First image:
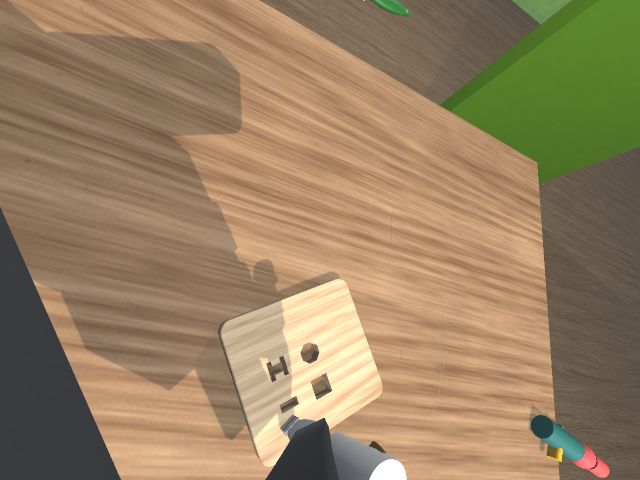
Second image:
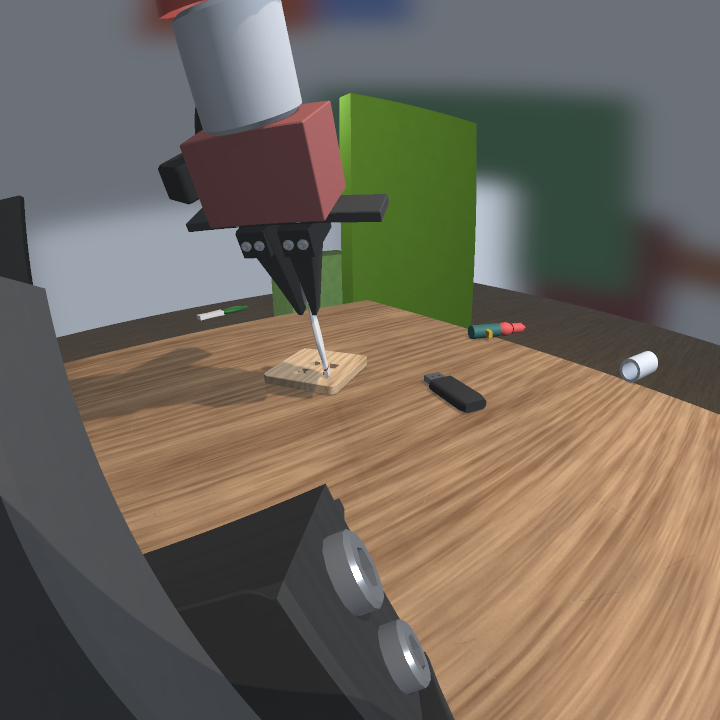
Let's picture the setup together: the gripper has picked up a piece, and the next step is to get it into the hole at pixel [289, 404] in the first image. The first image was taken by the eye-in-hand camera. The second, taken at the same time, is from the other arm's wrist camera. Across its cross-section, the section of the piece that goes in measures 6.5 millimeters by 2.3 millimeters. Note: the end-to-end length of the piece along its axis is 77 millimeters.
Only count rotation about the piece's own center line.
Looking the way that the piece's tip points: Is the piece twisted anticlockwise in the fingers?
Yes

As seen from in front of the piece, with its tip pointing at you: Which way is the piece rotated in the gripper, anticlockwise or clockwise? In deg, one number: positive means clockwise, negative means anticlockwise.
12

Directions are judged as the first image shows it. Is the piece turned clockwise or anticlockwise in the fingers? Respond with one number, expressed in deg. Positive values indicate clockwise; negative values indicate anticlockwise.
-12

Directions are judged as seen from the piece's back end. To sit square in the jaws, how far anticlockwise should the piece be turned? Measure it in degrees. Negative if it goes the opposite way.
-12
